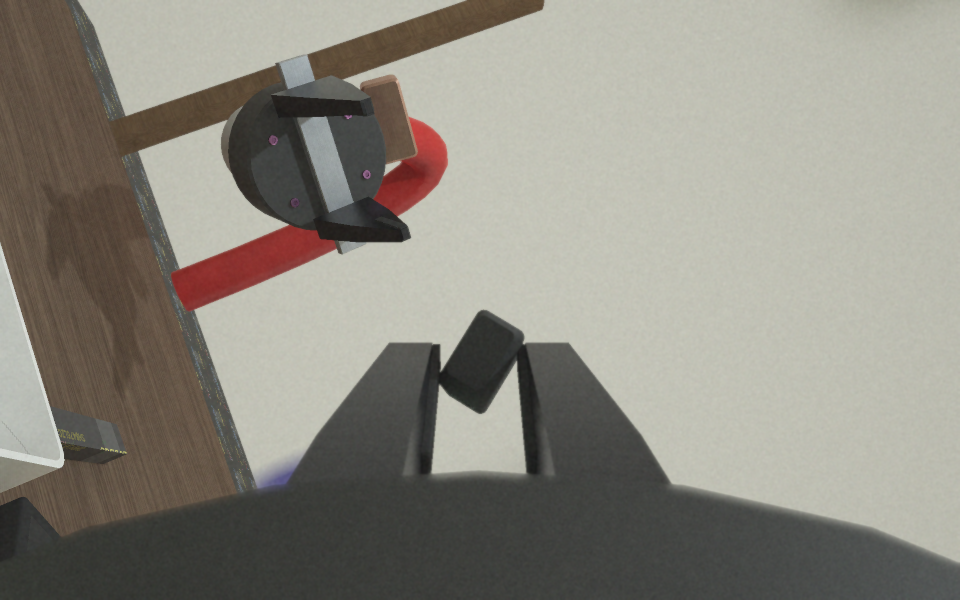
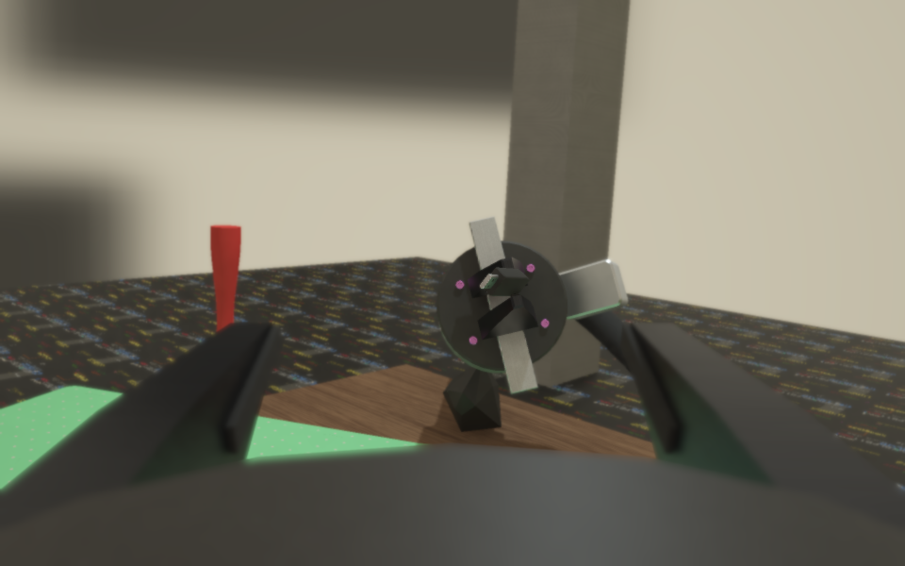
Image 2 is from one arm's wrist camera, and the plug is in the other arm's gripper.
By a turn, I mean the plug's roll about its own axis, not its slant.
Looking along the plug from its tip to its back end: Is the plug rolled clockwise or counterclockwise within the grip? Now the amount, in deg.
31 deg counterclockwise
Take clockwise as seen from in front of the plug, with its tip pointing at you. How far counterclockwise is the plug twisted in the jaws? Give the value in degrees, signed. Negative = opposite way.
31
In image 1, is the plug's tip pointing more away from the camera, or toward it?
Away
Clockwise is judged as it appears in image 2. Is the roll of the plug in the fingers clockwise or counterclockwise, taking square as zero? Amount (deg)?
31 deg counterclockwise
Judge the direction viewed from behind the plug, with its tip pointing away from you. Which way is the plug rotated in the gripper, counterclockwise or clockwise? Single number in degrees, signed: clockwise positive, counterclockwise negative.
31
